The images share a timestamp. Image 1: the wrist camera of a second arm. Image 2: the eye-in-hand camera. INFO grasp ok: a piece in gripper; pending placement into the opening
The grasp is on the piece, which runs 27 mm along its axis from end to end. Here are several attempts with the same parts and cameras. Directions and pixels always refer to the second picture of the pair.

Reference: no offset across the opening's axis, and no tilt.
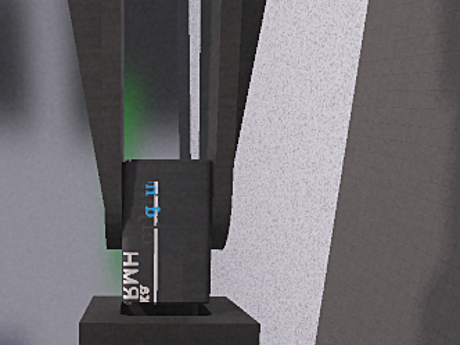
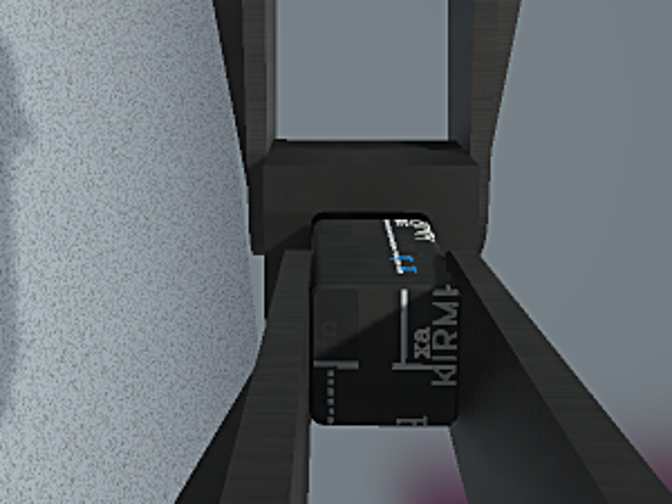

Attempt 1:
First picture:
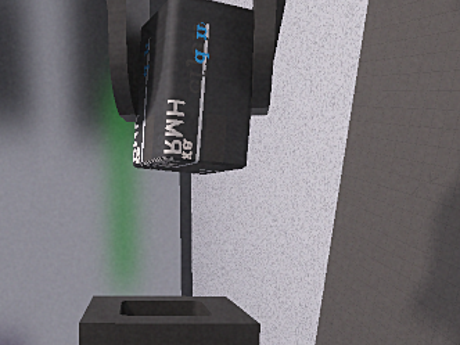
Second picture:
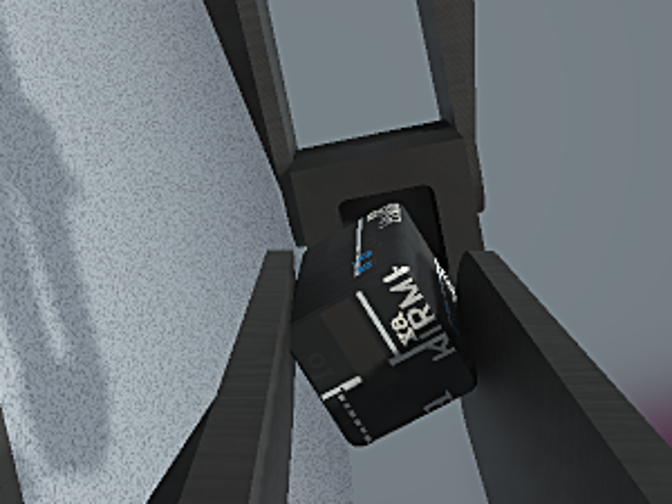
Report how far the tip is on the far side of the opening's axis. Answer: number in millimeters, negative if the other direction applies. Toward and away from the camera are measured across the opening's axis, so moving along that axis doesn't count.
-4.4
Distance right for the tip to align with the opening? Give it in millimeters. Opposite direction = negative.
3.8
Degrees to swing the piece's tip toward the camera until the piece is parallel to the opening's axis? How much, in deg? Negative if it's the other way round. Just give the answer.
0
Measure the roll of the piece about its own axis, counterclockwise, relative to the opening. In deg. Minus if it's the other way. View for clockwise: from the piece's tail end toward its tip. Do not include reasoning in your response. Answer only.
20
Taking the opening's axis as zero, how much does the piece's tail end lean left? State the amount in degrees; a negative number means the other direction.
3
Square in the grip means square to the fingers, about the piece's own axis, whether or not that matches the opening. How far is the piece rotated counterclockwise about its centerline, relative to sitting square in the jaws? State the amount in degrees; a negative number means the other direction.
32
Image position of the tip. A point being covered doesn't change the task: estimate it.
(377, 274)
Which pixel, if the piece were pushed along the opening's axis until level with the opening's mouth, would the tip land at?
(367, 221)
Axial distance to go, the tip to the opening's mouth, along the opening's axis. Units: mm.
27.9 mm

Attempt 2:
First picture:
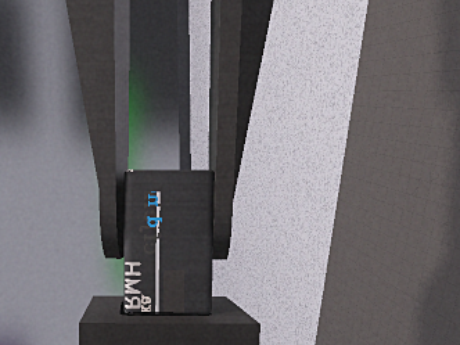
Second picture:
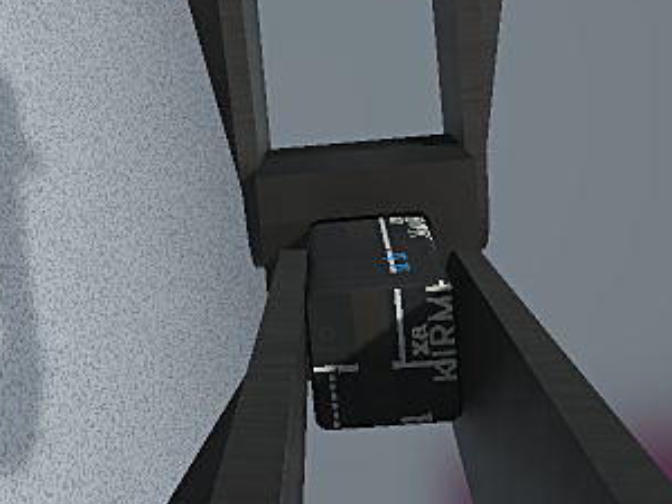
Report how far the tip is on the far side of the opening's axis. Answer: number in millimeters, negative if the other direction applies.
0.0
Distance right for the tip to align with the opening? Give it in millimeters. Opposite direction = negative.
0.3
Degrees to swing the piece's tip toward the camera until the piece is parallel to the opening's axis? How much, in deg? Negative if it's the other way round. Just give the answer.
0
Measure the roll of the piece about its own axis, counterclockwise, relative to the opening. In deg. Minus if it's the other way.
0
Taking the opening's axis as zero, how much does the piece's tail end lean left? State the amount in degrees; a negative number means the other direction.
0
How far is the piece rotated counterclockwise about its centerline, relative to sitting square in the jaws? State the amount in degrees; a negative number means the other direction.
5
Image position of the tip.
(371, 274)
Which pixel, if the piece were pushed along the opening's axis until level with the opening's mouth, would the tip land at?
(371, 274)
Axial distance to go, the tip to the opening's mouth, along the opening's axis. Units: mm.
0.2 mm

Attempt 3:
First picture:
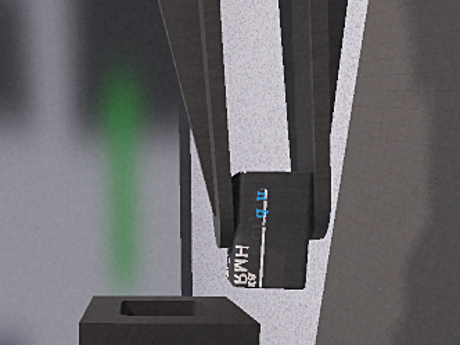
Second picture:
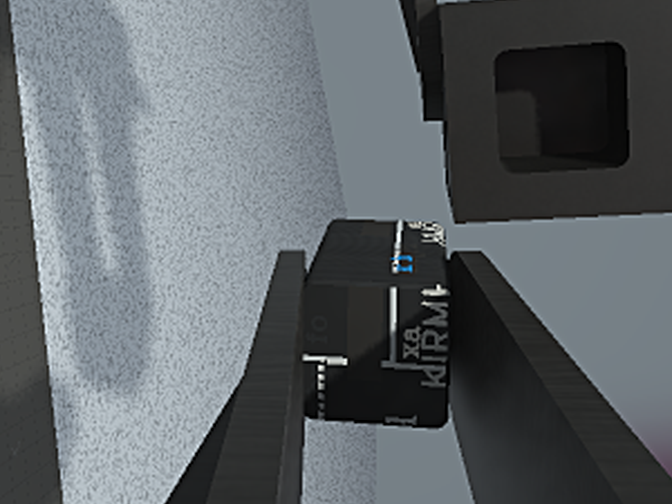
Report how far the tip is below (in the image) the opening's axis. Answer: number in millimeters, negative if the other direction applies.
24.8
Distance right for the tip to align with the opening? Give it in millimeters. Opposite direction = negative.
24.2
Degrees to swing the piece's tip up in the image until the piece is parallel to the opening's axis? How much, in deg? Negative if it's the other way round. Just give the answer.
1
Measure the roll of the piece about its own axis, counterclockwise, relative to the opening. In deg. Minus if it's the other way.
-5
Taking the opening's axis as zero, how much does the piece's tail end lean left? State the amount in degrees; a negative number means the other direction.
1
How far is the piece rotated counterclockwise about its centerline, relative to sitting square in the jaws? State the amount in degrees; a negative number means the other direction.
0
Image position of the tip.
(385, 276)
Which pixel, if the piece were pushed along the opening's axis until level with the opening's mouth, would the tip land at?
(385, 270)
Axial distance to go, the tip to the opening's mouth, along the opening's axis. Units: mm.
2.2 mm
